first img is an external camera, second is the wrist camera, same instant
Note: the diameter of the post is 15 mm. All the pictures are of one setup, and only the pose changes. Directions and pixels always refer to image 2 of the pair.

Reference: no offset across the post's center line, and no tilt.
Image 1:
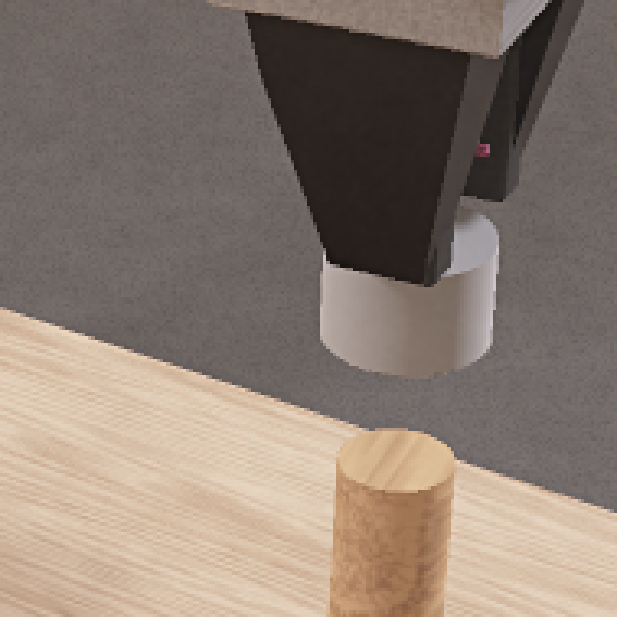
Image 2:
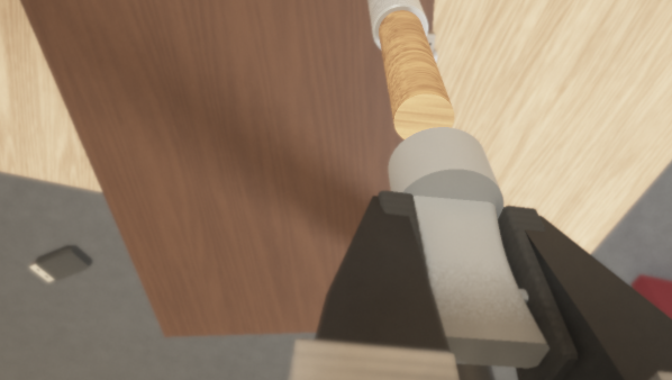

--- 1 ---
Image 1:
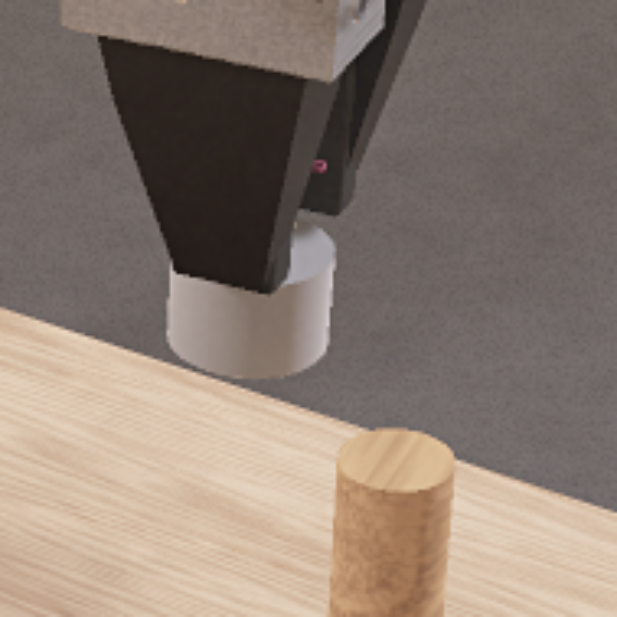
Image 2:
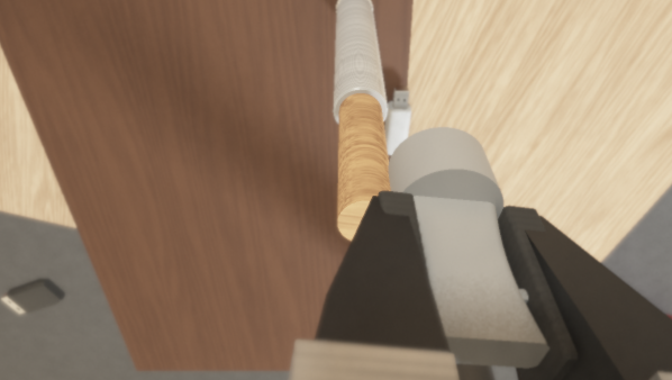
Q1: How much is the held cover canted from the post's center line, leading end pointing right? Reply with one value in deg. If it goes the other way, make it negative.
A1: -0.3

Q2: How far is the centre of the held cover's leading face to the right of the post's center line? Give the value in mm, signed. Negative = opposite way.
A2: 18.0

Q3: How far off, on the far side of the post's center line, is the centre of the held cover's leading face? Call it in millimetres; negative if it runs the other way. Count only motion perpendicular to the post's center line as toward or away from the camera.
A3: -20.0
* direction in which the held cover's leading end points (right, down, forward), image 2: [0.00, -0.56, 0.83]

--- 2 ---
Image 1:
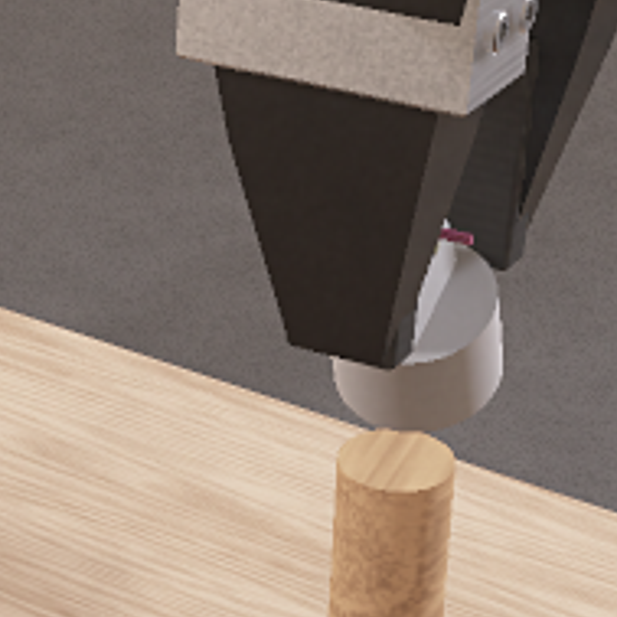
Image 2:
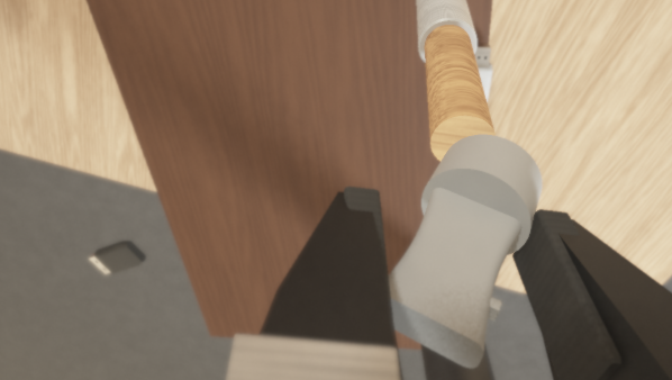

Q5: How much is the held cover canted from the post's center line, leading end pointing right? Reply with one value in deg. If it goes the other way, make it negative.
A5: 19.5

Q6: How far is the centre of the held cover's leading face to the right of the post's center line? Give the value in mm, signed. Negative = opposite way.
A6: 4.3

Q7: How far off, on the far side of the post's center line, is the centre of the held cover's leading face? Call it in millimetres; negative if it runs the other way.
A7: 2.4
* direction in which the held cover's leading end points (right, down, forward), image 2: [0.47, -0.46, 0.75]

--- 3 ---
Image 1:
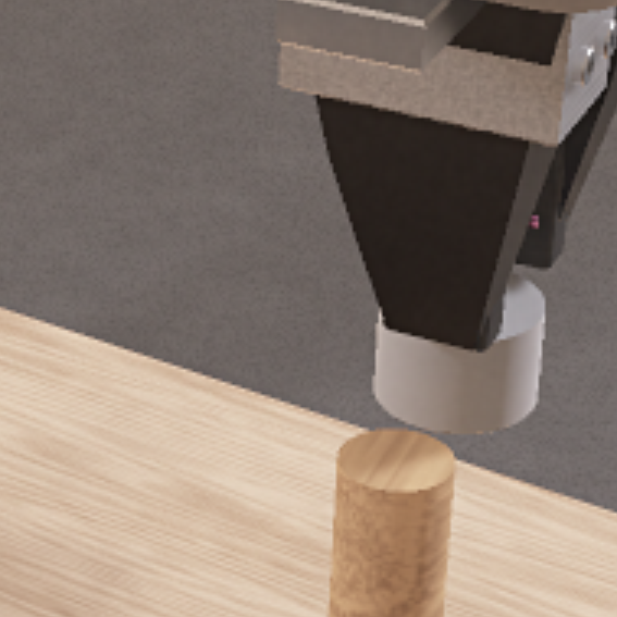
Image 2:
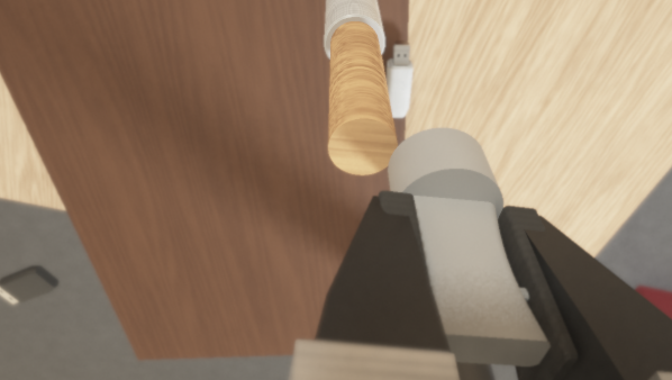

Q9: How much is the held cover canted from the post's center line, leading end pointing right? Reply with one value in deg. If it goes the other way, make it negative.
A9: 0.0

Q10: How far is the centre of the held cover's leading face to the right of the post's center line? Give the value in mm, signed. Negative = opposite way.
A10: 14.8

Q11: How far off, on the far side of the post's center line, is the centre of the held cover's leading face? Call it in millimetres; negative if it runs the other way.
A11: 7.5
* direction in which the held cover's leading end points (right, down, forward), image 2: [0.00, -0.55, 0.83]

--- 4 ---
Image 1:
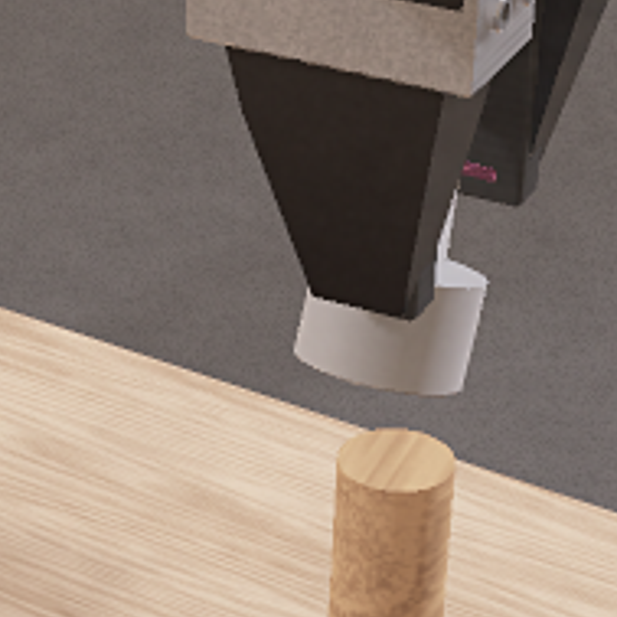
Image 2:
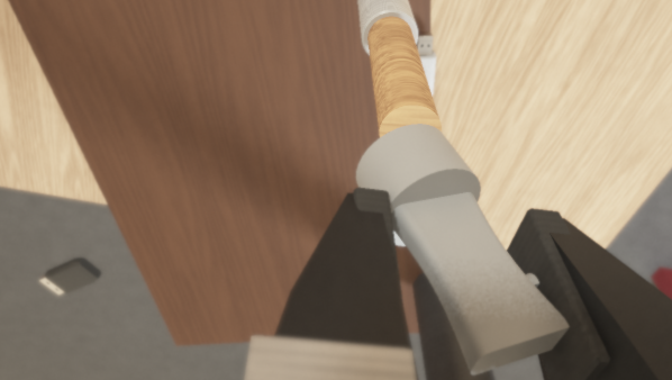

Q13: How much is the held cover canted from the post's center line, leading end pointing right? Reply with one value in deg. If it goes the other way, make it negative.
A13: -17.5

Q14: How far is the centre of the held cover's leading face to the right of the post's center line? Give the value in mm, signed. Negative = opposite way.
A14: -3.3

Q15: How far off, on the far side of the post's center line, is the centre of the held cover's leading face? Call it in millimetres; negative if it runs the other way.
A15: -3.1
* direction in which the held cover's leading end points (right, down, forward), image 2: [-0.33, -0.61, 0.72]

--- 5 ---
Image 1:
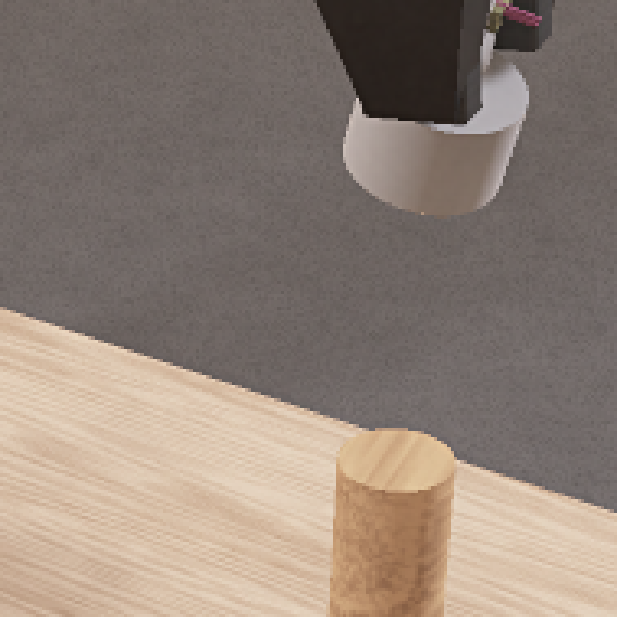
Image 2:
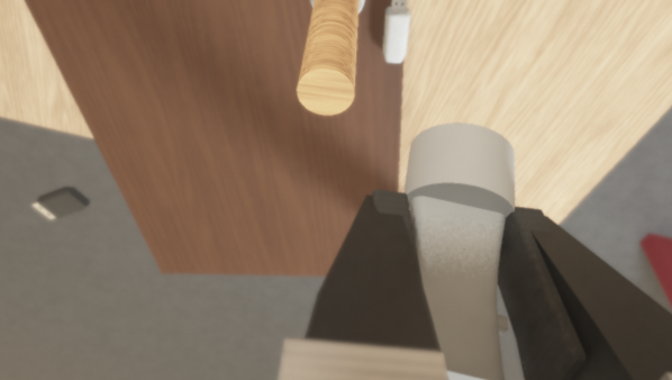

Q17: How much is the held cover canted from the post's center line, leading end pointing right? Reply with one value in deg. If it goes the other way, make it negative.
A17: 9.7

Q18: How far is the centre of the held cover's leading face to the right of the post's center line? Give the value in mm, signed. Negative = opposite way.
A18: 30.6

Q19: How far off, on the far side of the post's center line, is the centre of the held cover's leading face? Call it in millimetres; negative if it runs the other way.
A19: -2.3
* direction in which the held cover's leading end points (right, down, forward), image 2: [0.20, -0.79, 0.58]
